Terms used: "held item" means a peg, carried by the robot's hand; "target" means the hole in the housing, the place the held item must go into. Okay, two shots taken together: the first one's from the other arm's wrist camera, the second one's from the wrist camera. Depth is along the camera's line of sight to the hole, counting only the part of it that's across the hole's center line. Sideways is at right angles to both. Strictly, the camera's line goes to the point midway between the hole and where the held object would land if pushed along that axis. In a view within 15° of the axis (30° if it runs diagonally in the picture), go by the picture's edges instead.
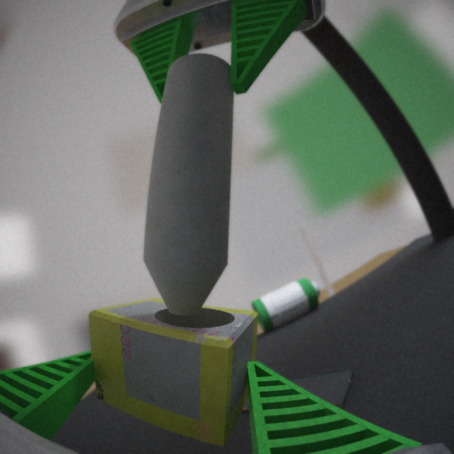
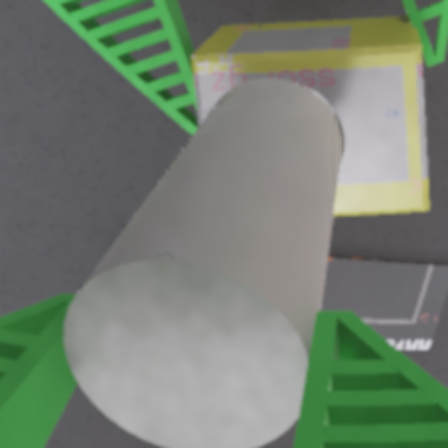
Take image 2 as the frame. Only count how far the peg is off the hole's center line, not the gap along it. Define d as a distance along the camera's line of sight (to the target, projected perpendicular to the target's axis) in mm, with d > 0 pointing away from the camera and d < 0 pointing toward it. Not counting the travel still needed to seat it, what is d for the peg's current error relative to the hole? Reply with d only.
-6
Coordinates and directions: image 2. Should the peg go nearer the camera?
No
